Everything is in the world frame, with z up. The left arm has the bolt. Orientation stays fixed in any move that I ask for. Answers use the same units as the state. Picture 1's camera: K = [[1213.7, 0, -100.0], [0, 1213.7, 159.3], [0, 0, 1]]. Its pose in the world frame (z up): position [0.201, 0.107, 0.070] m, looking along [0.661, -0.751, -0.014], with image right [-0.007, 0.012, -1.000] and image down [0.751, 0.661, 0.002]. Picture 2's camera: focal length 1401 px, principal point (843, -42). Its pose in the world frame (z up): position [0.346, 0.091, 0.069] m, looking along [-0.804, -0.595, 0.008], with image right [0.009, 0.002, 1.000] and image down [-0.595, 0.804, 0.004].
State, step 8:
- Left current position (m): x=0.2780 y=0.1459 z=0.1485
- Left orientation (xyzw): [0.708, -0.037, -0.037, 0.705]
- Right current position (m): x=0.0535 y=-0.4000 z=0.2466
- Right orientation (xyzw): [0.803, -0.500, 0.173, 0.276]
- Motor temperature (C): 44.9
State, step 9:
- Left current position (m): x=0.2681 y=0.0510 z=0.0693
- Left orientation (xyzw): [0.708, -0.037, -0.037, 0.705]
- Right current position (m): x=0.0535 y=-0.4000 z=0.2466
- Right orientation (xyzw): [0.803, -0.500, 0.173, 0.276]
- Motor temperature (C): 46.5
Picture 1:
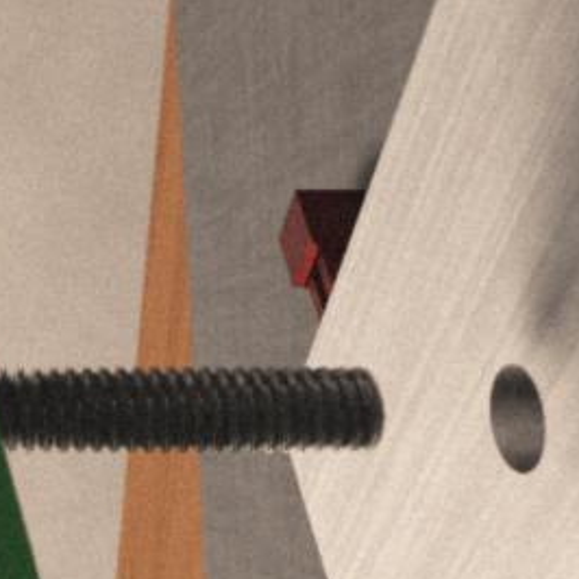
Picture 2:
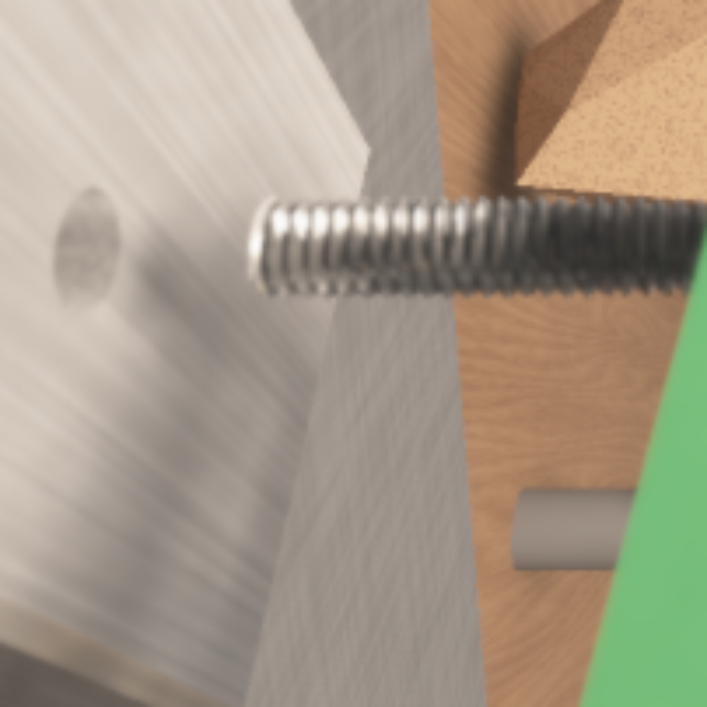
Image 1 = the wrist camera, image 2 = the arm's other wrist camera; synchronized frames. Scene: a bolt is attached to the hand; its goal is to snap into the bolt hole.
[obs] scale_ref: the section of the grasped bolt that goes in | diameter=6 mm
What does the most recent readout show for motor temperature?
46.5 C

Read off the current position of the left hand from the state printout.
x=0.2681 y=0.0510 z=0.0693

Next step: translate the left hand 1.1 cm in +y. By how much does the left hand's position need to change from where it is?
x=0.0000 y=0.0110 z=0.0000

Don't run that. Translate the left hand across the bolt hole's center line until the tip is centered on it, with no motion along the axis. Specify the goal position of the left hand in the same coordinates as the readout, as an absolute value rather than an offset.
x=0.2685 y=0.0515 z=0.0693
